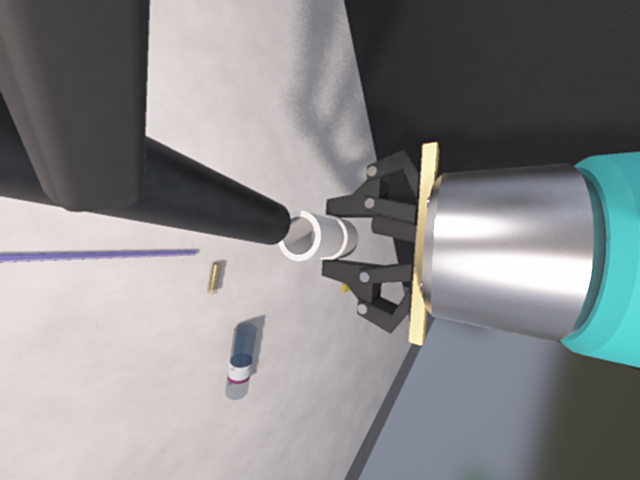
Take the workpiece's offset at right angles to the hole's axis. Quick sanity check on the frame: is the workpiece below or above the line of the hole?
Above
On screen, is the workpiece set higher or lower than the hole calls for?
higher
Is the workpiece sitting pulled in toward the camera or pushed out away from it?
Pushed out away from the camera, 3.0 mm.
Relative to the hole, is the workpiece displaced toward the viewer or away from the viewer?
Away from the viewer
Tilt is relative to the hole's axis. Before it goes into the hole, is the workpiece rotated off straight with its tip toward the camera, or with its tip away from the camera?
It's rotated with its tip away from the camera.
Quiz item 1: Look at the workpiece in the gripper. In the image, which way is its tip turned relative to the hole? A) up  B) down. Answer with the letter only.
B
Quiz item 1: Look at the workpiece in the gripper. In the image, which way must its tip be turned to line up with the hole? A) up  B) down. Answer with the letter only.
A
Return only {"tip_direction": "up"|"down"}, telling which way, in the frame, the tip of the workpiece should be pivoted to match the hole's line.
{"tip_direction": "up"}
